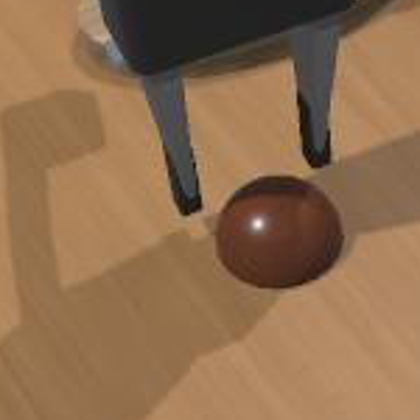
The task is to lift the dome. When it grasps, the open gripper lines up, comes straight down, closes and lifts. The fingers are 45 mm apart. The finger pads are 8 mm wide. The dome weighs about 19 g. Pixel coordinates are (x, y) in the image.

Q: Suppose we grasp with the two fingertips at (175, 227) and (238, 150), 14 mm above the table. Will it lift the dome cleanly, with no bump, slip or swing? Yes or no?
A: No
